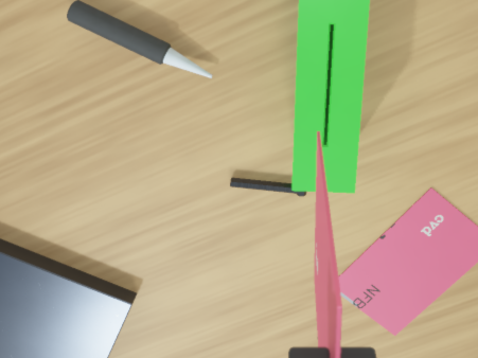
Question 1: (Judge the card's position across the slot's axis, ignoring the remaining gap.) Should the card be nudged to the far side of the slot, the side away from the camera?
No
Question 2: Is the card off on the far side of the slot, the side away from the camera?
Yes
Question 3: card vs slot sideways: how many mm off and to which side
8.0 mm, left
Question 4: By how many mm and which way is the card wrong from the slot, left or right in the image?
8.0 mm left
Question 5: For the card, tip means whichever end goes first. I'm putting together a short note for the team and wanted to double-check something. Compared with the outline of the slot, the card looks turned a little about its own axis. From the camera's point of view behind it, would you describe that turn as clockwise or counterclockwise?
Counterclockwise
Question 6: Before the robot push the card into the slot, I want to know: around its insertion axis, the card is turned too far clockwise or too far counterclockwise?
Too far counterclockwise
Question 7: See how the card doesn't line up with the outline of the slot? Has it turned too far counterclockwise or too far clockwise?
counterclockwise
